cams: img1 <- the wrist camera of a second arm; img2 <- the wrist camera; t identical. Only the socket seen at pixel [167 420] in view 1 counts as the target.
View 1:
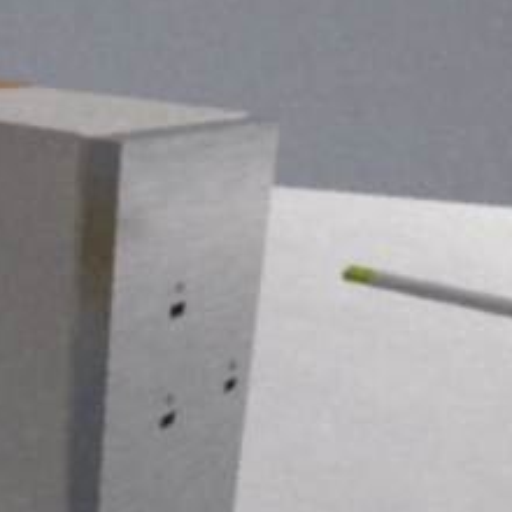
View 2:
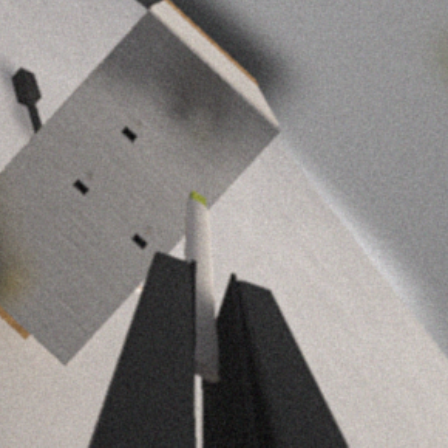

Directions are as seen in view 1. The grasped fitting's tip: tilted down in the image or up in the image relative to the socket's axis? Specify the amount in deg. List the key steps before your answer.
Tip at (346, 272)
20 mm back along its center line: (468, 298)
If it were straight, that would be at (467, 297)
The difference has a component of 0.2 px down in the image
At about 6.44 px/mm, that's 0.2 / 6.44 = 0.0 mm
Its back end leans asin(0.0 / 20) = 0° that way
Answer: 0°
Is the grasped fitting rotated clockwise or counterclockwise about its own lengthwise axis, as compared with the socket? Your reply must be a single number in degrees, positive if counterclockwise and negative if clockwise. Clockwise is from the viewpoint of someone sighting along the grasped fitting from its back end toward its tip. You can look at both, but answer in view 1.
+9
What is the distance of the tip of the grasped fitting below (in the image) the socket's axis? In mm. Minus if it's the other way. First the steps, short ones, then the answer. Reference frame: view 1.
Tip at (346, 272), socket at (167, 420)
Gap along the axis ≈ 20.4 mm
Pushed straight in, it lands at (238, 249)
Its miss has a component of 183.5 px up in the image
Scale that way ≈ 5.69 px/mm
Offset = 183.5 / 5.69 = 32.2 mm
Answer: -32.2
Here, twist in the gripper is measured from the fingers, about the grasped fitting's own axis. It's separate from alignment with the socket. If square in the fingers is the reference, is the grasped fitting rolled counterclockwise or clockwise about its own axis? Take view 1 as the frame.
Clockwise
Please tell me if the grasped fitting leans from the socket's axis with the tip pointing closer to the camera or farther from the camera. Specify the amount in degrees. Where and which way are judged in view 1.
2° closer
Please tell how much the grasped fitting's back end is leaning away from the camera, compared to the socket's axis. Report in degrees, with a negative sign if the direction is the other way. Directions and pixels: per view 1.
+2
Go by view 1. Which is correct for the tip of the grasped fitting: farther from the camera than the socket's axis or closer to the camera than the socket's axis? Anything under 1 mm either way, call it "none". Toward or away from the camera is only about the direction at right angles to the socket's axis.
Farther
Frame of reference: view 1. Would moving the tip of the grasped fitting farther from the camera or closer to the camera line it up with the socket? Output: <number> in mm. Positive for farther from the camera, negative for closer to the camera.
-8.6
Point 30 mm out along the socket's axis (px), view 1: (330, 475)
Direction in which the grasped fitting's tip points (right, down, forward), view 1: [-0.82, -0.25, 0.52]
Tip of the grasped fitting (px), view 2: (197, 196)
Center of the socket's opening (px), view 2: (80, 187)
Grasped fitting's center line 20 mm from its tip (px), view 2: (198, 246)
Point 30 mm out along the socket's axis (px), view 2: (45, 247)
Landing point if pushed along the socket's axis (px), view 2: (197, 163)
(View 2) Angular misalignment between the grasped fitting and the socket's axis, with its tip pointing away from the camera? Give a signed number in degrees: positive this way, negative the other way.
-1
